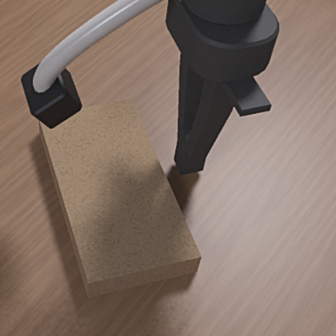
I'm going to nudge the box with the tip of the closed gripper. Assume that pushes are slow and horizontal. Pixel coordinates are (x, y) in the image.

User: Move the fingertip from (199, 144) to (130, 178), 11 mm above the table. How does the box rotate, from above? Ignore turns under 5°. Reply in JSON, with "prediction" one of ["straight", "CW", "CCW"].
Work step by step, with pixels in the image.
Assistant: In the image, it goes mostly left.
The center of mass is at (111, 188).
The push's line passes through the center of mass.
Pushing left, through the center of mass, slides it with almost no turn.
Answer: {"prediction": "straight"}
